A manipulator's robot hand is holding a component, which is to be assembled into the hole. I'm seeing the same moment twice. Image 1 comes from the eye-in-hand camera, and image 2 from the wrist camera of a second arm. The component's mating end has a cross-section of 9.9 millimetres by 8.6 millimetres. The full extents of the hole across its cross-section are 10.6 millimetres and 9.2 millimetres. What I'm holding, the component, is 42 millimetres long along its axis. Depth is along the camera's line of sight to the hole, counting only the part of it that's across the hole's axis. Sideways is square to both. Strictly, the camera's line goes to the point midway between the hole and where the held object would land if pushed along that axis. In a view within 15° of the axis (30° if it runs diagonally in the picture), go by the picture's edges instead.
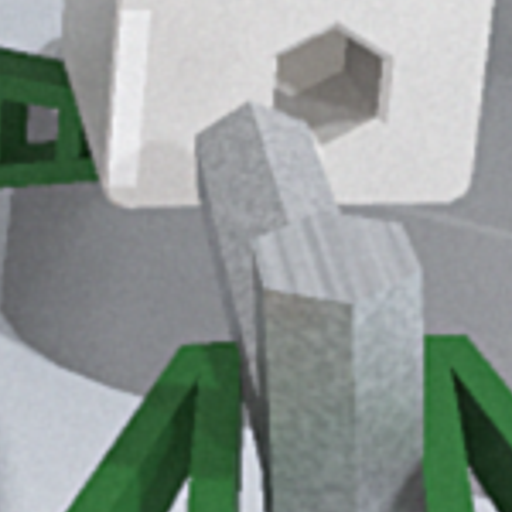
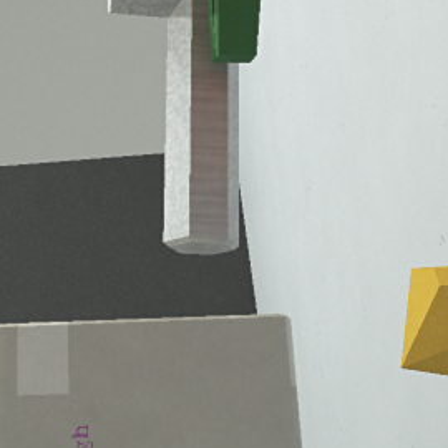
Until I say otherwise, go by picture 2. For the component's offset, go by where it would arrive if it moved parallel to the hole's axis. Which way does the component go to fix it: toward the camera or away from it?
Away from the camera, 9 mm.
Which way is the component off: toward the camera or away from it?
Toward the camera, 9 mm.
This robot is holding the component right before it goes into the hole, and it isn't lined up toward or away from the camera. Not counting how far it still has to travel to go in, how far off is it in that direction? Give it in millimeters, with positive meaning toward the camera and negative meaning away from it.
+9 mm
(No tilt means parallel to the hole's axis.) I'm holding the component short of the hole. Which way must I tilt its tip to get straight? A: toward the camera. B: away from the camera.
A
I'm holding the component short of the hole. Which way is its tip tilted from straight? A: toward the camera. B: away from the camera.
B
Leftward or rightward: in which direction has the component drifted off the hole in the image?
Rightward
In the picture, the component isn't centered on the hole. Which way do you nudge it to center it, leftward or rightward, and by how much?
Leftward, 2 mm
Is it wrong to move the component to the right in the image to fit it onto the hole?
Yes
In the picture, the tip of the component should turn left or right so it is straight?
right
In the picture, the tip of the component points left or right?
left
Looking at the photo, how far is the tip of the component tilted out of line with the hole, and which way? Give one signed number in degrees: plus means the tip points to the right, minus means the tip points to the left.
-4°
